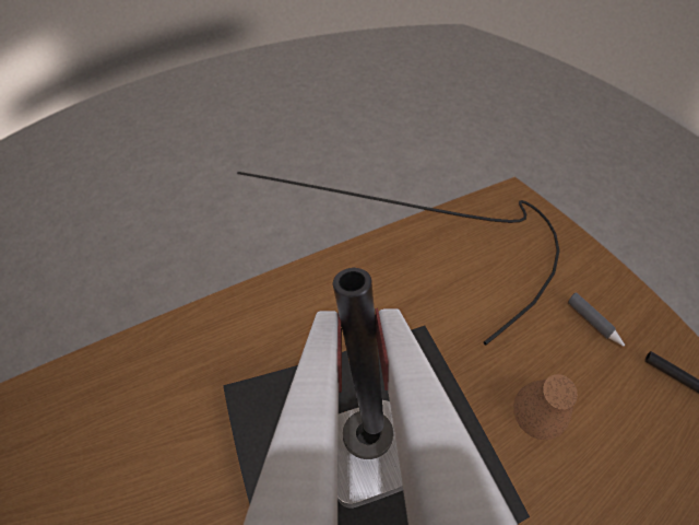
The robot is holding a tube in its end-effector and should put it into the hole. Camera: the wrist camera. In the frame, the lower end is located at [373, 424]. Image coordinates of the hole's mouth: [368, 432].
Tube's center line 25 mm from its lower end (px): [370, 406]
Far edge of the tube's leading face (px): [374, 414]
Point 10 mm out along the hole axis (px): [368, 427]
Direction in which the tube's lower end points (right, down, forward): [0.10, 0.70, 0.71]
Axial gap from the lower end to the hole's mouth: 21.3 mm
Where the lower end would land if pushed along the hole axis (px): [372, 436]

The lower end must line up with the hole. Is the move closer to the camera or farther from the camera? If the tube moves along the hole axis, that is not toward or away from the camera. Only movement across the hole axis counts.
Farther
